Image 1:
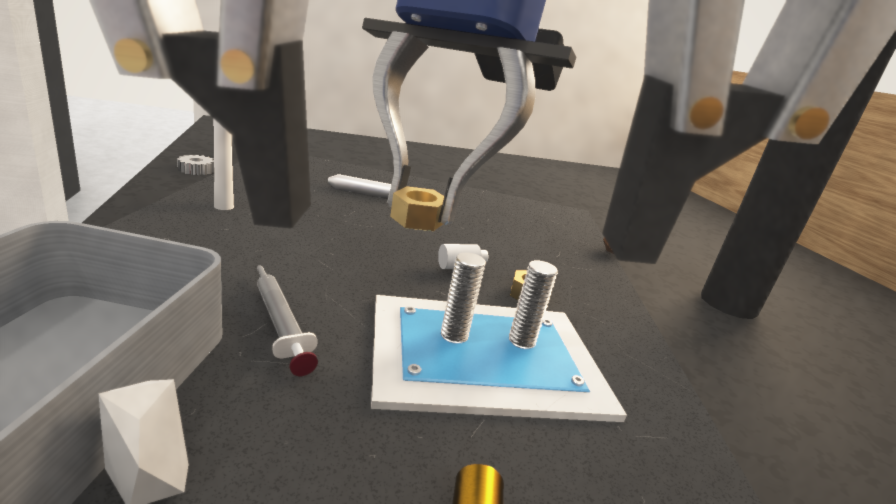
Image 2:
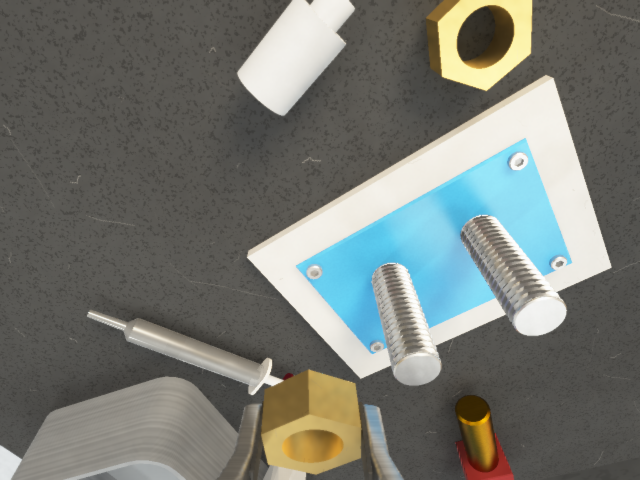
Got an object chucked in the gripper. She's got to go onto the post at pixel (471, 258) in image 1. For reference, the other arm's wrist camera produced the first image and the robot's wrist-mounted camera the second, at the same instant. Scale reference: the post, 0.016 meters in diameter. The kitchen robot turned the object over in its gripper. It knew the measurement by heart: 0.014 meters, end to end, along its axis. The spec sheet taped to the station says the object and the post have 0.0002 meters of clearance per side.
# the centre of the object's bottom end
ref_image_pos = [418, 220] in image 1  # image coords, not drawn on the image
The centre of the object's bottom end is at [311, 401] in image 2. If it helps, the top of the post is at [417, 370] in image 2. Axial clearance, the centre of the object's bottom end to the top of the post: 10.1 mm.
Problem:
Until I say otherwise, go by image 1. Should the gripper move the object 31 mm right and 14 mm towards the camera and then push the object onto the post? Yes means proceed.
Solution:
Yes. It's already straight, so go ahead.
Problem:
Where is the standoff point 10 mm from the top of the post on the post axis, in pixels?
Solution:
[474, 241]
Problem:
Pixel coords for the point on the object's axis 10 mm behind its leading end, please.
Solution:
[420, 202]
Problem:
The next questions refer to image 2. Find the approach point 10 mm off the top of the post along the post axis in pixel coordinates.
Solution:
[425, 398]
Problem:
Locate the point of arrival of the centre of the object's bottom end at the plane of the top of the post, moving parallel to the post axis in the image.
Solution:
[310, 372]
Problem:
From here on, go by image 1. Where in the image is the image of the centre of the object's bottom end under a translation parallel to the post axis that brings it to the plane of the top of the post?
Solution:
[415, 237]
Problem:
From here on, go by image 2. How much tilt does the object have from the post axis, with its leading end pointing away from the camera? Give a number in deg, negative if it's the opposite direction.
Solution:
-1
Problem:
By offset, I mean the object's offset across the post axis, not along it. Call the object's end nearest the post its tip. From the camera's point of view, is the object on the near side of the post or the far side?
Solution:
The near side.
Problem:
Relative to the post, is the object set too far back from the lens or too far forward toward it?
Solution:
Too far forward toward the lens, 6 mm.
